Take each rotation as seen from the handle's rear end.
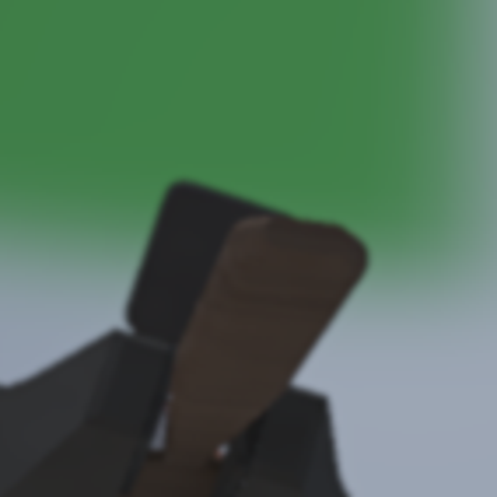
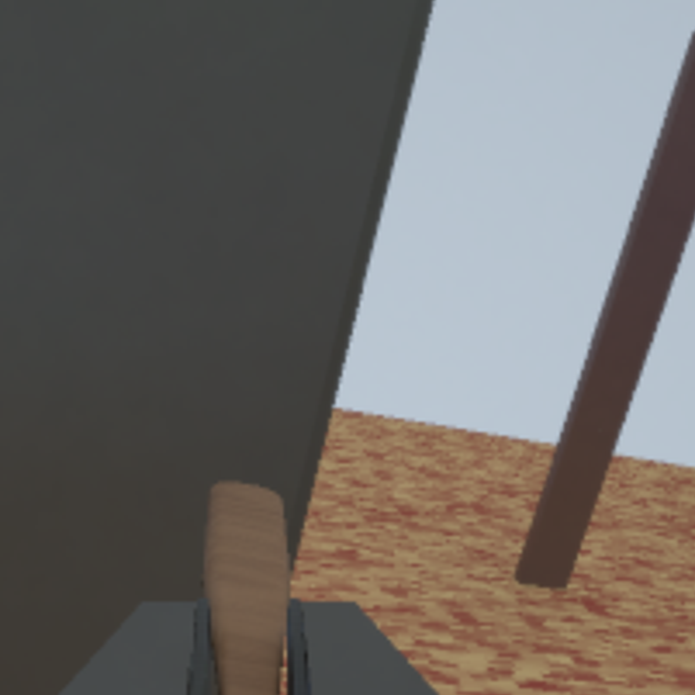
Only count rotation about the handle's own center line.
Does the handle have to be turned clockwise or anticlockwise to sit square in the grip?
anticlockwise
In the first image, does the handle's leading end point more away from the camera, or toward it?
toward
